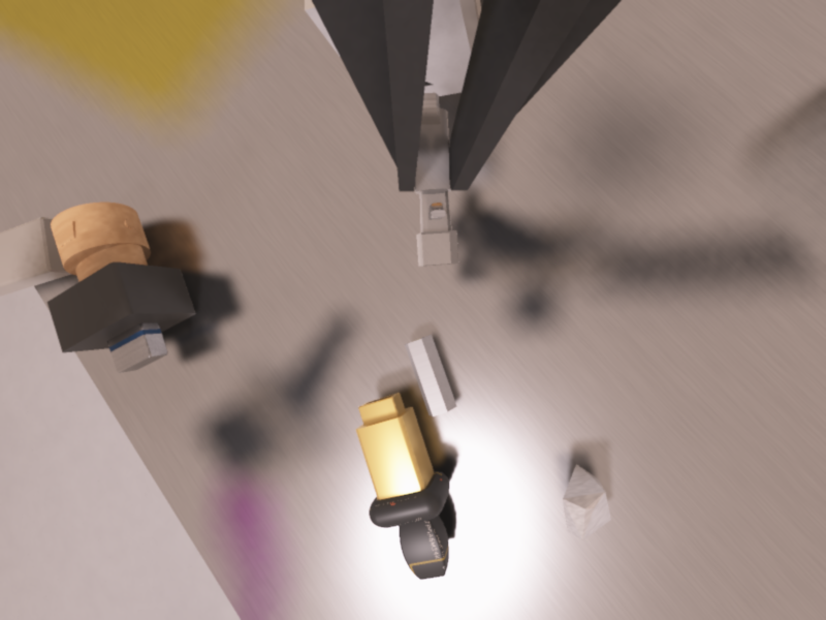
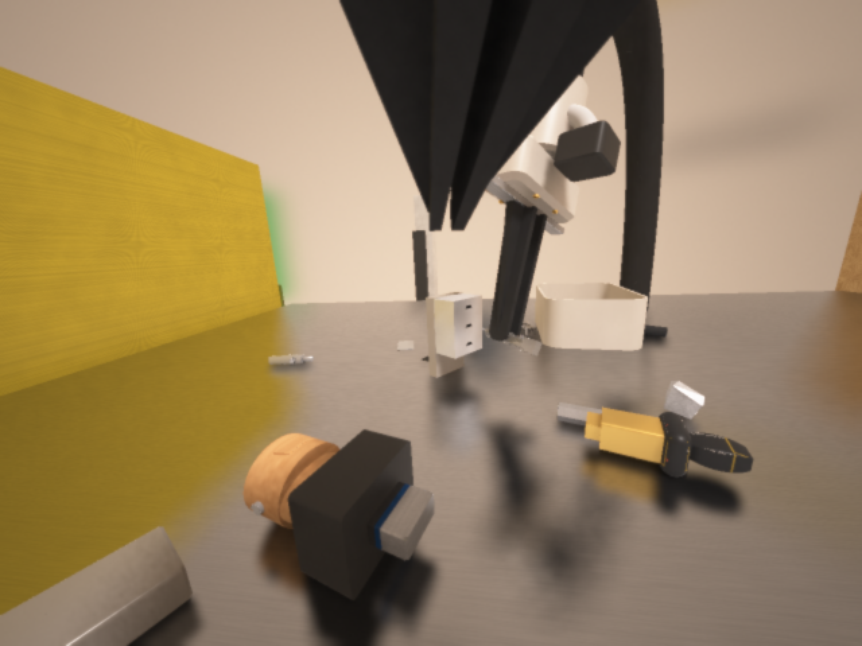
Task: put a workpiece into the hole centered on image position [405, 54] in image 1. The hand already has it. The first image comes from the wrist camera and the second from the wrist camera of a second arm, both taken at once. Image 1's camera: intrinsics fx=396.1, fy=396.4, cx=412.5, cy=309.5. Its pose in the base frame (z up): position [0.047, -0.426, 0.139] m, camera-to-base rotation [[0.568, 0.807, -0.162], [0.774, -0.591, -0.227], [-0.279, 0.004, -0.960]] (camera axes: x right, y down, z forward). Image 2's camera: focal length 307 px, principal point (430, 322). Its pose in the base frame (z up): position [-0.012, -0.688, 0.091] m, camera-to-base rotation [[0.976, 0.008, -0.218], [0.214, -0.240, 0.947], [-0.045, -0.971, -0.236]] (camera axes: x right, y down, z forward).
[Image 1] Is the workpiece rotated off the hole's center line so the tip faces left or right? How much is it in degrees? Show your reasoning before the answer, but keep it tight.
Tip at (427, 93)
50 mm back along its center line: (437, 252)
If it were straight, that would be at (431, 251)
The difference has a component of 6.6 px right
At about 3.07 px/mm, that's 6.6 / 3.07 = 2.1 mm
Its tail end leans asin(2.1 / 50) = 2° that way, so its tip points left
So: Left, 2°
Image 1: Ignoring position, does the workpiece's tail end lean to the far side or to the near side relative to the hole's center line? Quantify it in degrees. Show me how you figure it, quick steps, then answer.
If it were straight, the workpiece would be seen about 61° from end-on
It's seen about 69° from end-on
Its tail end leans 69 - 61 = 8° to the far side, so its tip points to the near side
So: Far side, 8°
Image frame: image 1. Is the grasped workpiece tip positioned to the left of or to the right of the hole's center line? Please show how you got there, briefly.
Tip at (427, 93), hole at (405, 54)
Gap along the axis ≈ 12.1 mm
Pushed straight in, it lands at (426, 55)
Its miss has a component of 21.6 px right
Scale that way ≈ 3.16 px/mm
Offset = 21.6 / 3.16 = 6.8 mm
So: Right
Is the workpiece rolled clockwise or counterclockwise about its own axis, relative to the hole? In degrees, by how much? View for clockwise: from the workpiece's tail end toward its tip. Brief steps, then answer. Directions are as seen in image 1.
Across its tip, its midline runs from (416, 94) to (438, 93)
Matched to the hole, that would run from (417, 95) to (438, 91)
So it's rolled about 23° clockwise
So: Clockwise, 23°
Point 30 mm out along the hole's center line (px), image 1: (407, 149)
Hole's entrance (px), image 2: (468, 325)
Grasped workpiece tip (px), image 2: (483, 329)
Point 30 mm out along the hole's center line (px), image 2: (495, 330)
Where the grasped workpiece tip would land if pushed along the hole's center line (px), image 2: (473, 327)
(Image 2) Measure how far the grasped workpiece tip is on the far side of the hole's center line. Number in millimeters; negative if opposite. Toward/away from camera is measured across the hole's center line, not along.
6.9
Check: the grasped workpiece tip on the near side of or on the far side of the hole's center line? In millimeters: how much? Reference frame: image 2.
Far side, 6.9 mm
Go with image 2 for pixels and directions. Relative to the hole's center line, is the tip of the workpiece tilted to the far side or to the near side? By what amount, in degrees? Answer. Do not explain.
Near side, 3°
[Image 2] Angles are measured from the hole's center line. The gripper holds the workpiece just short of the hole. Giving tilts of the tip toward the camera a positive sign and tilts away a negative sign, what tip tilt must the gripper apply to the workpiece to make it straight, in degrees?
-3°
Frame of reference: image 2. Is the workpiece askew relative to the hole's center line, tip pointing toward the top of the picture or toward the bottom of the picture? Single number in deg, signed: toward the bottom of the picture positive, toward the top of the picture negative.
-7
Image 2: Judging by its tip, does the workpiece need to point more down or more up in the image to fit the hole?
down
